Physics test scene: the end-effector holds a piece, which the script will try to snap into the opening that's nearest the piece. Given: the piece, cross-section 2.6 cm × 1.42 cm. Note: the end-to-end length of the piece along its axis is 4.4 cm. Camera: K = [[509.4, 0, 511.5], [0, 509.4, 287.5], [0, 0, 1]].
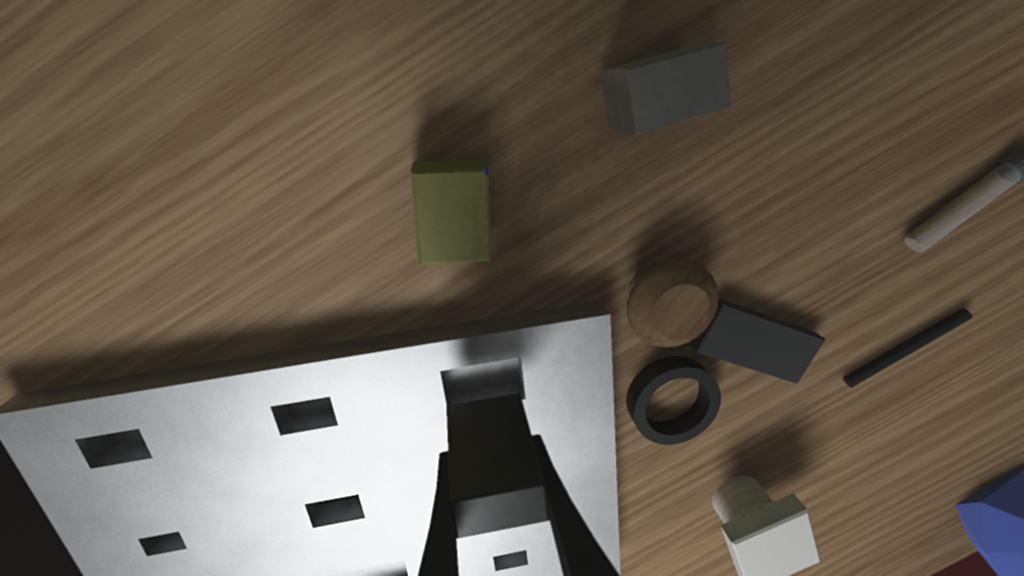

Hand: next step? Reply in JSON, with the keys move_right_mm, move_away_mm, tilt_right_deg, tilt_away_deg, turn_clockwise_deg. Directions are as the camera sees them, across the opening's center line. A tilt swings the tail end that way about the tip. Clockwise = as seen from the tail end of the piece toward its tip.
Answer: {"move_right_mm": 1.0, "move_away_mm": -1.2, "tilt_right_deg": 0, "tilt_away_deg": -1, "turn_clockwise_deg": 0}
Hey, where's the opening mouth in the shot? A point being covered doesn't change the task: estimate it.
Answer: x=483, y=385
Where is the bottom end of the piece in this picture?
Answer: x=485, y=414
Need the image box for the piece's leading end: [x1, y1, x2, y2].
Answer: [447, 393, 522, 435]
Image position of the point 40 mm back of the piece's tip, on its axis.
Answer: x=499, y=501
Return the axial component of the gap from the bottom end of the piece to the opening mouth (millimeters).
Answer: 16.8 mm
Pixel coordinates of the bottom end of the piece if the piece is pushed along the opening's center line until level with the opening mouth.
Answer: x=481, y=388
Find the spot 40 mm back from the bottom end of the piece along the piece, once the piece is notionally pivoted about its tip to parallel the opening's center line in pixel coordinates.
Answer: x=499, y=500
